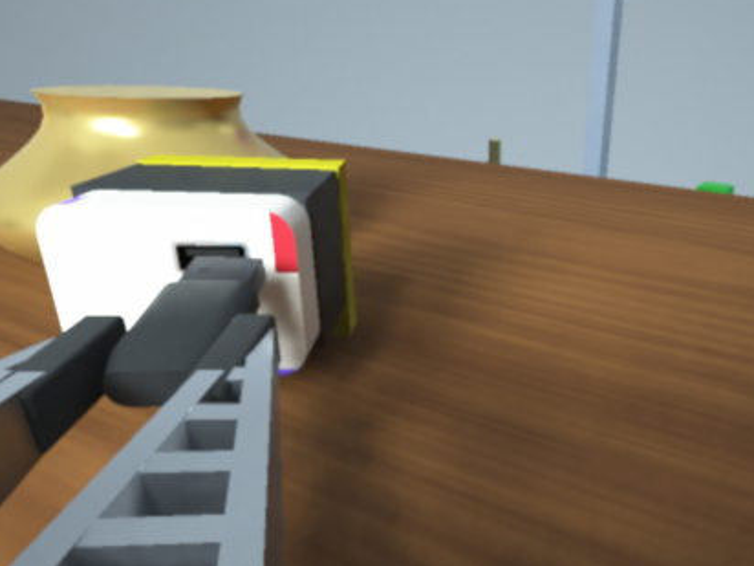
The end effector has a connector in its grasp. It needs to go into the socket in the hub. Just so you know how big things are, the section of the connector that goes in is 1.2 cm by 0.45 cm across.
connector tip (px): (231, 267)
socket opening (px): (212, 258)
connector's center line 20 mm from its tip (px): (195, 323)
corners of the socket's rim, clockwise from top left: (174, 244), (244, 245), (248, 271), (179, 270)
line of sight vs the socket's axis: 26°
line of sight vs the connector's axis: 32°
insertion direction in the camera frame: [-0.09, -0.41, 0.91]
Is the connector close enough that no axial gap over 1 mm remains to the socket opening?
no
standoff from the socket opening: 5.4 mm
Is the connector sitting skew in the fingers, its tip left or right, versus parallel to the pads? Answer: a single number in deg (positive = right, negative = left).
0
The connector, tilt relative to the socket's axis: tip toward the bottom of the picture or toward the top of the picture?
up
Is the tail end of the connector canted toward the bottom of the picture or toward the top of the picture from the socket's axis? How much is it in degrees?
9° down
